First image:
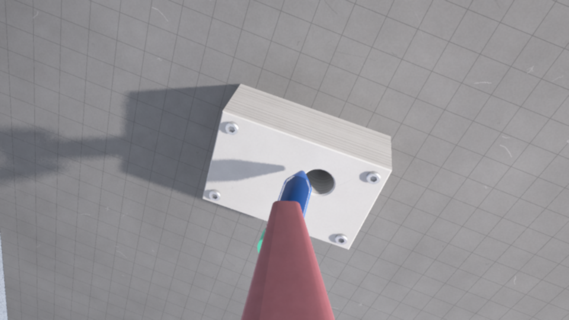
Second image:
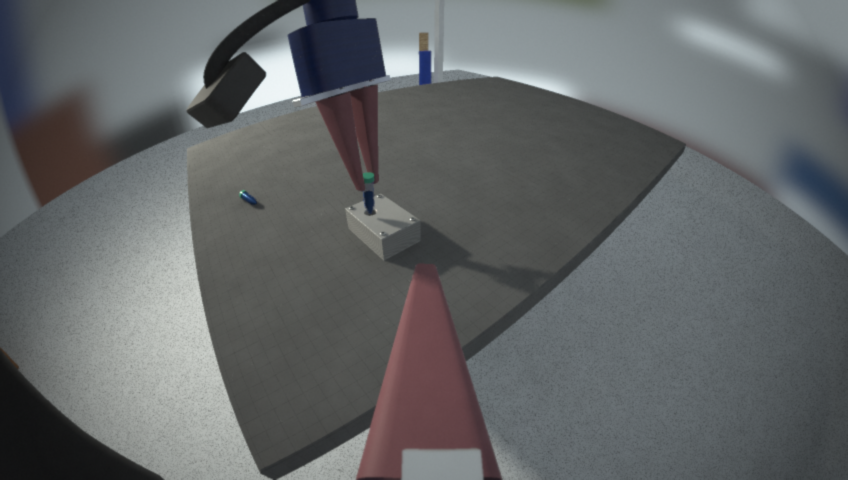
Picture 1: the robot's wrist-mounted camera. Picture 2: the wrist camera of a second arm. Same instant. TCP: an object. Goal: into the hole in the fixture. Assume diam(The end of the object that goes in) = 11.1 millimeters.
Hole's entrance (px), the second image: (370, 211)
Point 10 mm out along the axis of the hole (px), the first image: (315, 197)
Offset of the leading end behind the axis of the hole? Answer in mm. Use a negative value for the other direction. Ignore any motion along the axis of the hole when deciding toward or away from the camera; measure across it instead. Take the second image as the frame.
-9.6
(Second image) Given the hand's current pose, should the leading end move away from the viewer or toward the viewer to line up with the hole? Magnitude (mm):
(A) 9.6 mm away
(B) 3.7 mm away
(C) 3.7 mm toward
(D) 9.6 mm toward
A
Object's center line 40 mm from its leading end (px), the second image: (367, 179)
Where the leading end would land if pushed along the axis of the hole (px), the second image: (370, 217)
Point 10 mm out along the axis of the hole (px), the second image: (369, 204)
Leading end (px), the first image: (301, 173)
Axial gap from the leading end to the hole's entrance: 4.4 mm
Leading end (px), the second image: (370, 213)
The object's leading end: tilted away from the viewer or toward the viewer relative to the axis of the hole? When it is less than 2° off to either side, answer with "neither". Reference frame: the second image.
neither
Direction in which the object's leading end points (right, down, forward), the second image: [-0.02, 0.77, 0.64]
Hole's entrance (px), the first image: (318, 182)
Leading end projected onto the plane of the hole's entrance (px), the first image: (303, 167)
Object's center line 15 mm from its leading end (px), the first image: (294, 195)
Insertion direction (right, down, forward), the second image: [0.00, 0.78, 0.63]
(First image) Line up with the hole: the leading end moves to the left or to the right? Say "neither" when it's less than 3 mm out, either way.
Right
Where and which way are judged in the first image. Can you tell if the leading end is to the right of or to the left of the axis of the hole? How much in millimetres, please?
Left, 7.5 mm
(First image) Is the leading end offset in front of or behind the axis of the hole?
In front
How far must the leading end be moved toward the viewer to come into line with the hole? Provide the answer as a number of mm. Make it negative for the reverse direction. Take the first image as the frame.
-6.1
